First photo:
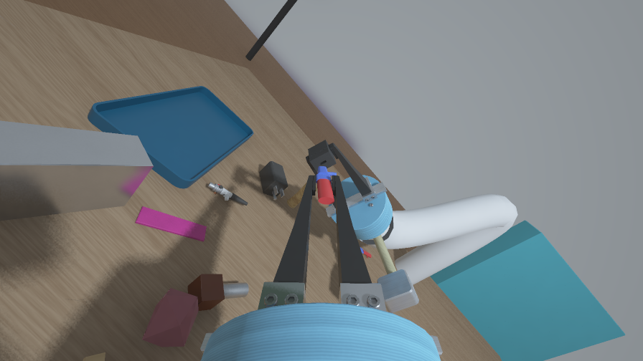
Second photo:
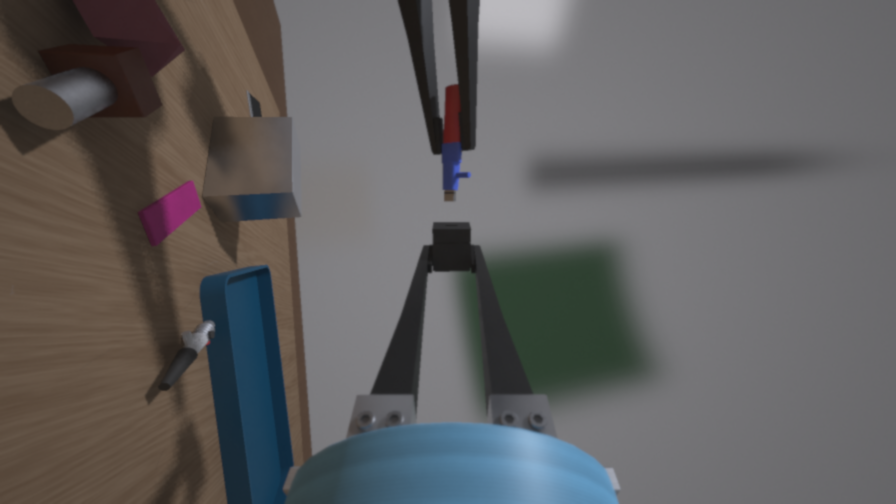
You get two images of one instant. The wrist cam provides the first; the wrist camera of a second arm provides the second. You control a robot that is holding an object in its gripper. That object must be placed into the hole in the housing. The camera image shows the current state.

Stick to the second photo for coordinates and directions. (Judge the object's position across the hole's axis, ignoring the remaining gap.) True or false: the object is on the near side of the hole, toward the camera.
False

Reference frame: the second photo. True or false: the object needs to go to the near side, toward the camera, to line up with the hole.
True

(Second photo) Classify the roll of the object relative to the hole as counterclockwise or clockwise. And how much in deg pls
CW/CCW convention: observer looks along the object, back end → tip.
Can't tell exactly from this view: somewhere between 60.0° clockwise and 20.0° clockwise. I'd look again from closer, or from another side.

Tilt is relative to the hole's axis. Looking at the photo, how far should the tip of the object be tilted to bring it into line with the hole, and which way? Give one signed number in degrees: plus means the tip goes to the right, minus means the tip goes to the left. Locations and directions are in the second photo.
2.5°

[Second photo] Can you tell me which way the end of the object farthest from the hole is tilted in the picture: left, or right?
Right

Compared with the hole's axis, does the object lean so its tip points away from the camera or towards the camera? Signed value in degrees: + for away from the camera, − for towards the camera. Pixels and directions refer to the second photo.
-12.1

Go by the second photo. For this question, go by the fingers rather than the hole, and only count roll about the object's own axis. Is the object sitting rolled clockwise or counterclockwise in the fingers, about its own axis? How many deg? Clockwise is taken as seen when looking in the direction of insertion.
Unclear from this view: somewhere between 27.0° clockwise and 13.0° counterclockwise. A closer look or another angle would help.

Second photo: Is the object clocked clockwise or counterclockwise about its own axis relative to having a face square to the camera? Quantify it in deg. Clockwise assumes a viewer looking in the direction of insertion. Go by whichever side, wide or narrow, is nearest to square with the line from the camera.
Can't tell exactly from this view: somewhere between 62.0° clockwise and 22.0° clockwise. A closer look or another angle would help.
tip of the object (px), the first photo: [321, 167]
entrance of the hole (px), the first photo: [323, 162]
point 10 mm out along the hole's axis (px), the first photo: [324, 168]
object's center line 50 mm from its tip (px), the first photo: [325, 194]
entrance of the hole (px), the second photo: [451, 225]
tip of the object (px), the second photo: [449, 201]
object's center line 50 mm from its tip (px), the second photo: [453, 104]
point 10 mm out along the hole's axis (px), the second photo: [451, 206]
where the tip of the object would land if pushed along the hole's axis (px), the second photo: [449, 223]
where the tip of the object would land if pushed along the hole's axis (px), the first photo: [320, 159]
